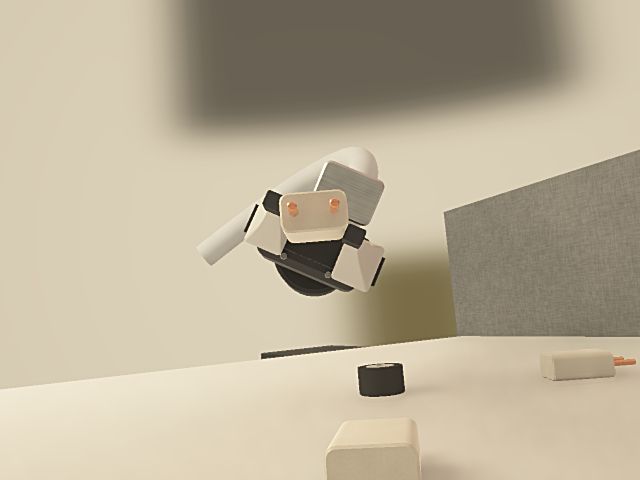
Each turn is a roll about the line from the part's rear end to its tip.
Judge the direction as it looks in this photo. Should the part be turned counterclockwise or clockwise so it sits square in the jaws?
Clockwise

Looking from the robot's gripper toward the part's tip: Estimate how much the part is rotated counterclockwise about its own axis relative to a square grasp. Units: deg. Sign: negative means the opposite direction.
-28

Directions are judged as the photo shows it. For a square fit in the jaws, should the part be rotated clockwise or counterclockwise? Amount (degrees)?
28° clockwise

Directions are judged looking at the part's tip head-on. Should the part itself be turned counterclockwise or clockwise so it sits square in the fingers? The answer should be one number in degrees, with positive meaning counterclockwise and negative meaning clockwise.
-28
